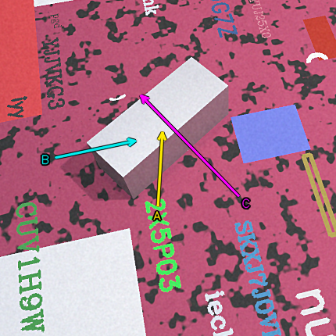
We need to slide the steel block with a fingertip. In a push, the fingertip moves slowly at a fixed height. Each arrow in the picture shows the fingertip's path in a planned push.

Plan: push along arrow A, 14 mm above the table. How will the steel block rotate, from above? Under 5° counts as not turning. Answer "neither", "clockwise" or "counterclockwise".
clockwise
